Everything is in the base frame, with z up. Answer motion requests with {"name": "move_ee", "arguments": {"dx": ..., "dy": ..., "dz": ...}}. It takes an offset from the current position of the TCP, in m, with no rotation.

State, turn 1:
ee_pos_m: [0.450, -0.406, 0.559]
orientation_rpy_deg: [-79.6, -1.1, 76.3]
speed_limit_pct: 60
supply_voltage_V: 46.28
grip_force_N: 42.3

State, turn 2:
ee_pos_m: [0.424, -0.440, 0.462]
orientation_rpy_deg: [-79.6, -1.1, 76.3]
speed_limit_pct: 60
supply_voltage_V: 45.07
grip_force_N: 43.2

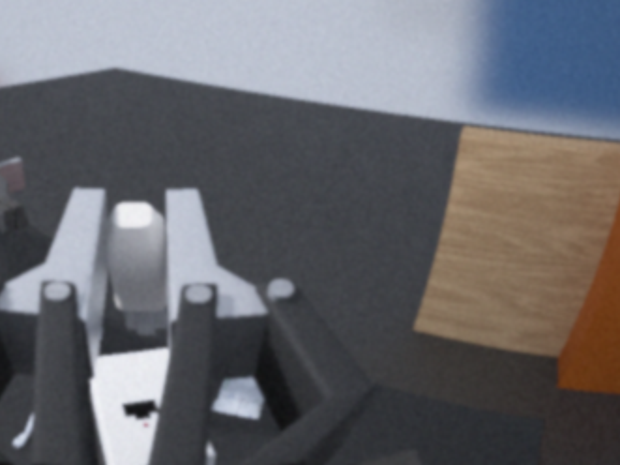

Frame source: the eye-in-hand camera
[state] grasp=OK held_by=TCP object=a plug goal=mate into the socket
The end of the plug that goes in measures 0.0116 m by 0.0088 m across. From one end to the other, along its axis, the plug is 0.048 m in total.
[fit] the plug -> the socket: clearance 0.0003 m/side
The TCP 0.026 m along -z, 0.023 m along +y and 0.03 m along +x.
{"name": "move_ee", "arguments": {"dx": 0.030, "dy": 0.023, "dz": -0.026}}

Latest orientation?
[-79.6, -1.1, 76.3]
